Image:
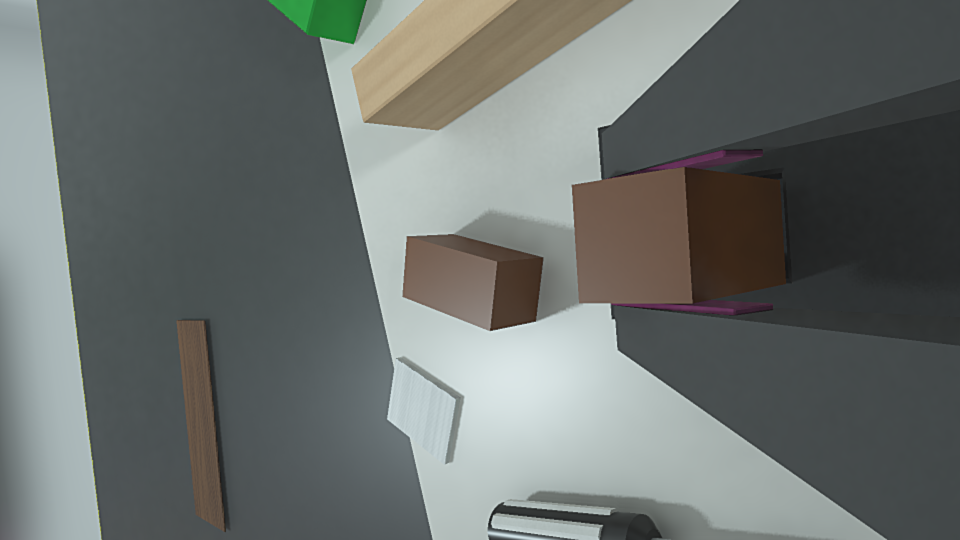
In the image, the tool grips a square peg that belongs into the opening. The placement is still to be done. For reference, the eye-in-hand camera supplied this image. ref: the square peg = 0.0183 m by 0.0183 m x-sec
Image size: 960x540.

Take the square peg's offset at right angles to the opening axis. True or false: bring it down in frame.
False
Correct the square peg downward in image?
No
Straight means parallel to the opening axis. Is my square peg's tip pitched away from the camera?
Yes.
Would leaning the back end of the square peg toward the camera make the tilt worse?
Yes
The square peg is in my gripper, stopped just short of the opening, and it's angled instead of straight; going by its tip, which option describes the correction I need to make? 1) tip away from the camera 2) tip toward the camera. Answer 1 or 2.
2
